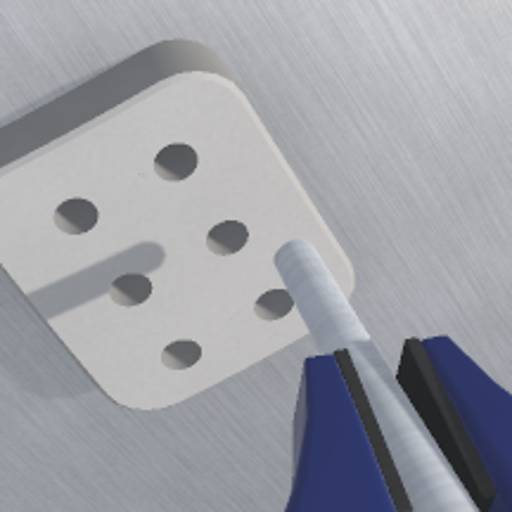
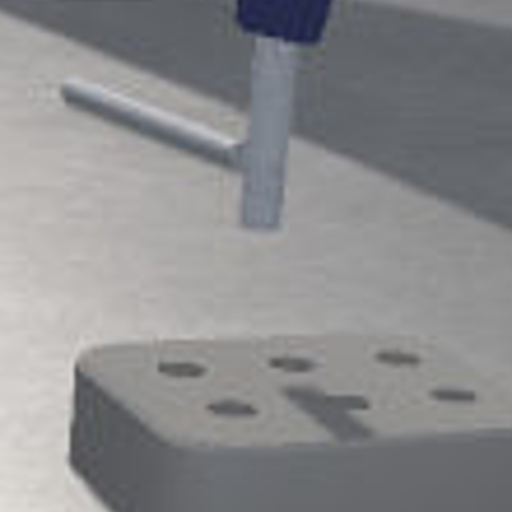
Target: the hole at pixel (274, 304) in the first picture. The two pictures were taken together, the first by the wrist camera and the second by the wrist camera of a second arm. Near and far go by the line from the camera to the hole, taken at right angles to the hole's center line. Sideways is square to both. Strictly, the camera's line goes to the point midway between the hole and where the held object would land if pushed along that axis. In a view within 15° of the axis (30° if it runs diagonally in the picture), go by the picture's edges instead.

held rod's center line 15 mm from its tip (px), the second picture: [271, 101]
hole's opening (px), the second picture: [398, 358]
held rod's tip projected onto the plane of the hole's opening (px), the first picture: [261, 197]
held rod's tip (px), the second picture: [259, 226]
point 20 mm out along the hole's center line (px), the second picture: [416, 199]
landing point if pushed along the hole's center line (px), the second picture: [247, 348]
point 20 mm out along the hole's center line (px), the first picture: [316, 391]
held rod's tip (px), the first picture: [294, 256]
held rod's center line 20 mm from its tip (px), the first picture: [350, 355]
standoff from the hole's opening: 15 mm
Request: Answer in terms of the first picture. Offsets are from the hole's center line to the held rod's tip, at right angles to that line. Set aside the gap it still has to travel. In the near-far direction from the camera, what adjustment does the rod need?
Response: Move it farther from the camera.
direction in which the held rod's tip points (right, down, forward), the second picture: [-0.15, 0.95, 0.28]
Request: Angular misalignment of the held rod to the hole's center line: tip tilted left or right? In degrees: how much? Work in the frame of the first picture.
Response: 0°
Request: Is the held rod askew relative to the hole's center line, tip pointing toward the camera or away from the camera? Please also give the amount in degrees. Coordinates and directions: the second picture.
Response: 0°
